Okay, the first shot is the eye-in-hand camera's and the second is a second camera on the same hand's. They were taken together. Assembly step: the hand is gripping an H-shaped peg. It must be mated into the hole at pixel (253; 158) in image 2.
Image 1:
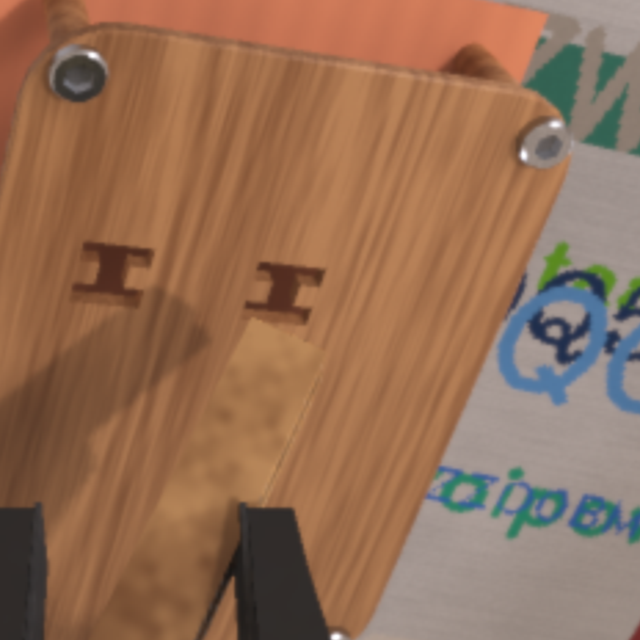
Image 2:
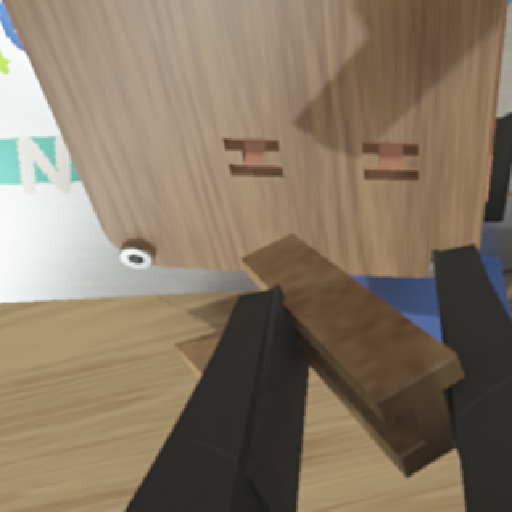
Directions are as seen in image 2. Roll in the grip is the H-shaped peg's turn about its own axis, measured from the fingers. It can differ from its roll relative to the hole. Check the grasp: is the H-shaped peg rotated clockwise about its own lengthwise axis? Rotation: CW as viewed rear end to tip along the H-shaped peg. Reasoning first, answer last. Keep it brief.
Across its tip, its midline runs from [250, 283] to [301, 257]
Square in the fingers, that would run from [249, 281] to [302, 259]
So it's rolled about 4° counterclockwise
Answer: no
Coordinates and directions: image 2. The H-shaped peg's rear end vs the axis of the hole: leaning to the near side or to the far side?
near side
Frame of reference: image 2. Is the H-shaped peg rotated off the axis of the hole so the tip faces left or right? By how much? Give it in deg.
17° left
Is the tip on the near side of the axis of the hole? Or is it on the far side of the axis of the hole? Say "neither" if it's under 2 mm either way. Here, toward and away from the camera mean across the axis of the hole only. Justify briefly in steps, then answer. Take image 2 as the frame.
Image 2: tip at [276, 270], hole at [253, 158]
Image 1: tip at [288, 347], hole at [283, 294]
Let g be the gap along the axis, d the offset away from image 2's camera, and s the offset to the right in image 2
s ≈ 6.8 mm
In image 2 it looks 15.3 mm out along the axis: 0.75 g + 0.66 d - 0.02 s = 15.3
In image 1 it looks 5.3 mm out along the axis: 0.65 g - 0.51 d - 0.57 s = 5.3
Solving: g = 17.2 mm, d = 3.9 mm
Answer: far side
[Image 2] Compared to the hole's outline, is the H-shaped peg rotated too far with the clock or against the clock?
against
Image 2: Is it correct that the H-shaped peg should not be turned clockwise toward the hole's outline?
No
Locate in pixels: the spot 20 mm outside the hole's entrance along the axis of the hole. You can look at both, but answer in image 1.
[329, 410]
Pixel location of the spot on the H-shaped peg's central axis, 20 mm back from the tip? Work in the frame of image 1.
[203, 523]
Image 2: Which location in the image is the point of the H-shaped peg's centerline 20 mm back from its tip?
[321, 312]
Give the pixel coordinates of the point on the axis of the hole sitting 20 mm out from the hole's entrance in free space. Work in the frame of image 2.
[229, 262]
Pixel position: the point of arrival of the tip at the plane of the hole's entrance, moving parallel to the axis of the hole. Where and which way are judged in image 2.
[292, 181]
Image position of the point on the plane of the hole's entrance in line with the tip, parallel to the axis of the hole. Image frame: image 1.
[251, 252]
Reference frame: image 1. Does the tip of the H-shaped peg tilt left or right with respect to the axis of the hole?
right
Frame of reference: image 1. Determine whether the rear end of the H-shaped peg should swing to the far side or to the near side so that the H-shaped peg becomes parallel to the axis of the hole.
near side
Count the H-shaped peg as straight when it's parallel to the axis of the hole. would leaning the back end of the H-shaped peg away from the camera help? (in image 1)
no
